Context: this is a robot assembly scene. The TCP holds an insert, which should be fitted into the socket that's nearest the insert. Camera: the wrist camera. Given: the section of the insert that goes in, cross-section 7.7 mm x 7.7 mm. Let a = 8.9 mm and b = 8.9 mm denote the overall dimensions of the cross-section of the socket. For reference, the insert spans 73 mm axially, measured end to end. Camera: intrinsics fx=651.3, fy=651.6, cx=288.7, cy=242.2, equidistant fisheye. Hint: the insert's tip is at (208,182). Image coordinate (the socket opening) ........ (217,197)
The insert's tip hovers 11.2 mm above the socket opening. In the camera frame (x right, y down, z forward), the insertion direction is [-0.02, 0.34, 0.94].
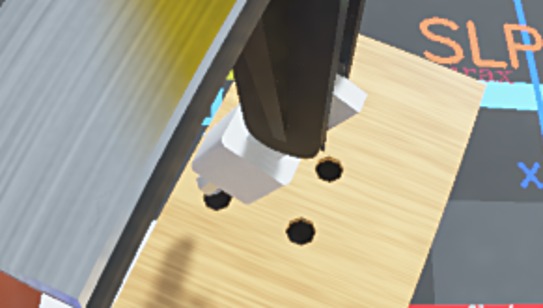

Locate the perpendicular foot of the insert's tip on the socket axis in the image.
(214,182)
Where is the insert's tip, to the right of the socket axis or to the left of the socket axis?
Left
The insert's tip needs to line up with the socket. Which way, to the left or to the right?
Right
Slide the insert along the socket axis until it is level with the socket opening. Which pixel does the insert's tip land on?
(211,197)
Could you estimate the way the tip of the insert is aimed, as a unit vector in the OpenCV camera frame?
[-0.48, 0.18, 0.86]
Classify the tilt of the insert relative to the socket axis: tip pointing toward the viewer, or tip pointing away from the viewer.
Away
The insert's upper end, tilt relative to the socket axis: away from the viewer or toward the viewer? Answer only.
Toward
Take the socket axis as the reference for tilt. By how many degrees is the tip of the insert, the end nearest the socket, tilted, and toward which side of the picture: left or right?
24.7° to the left
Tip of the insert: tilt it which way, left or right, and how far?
24.7° to the right
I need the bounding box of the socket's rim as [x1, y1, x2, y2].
[202, 183, 232, 210]
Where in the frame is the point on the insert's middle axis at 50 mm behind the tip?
(288,125)
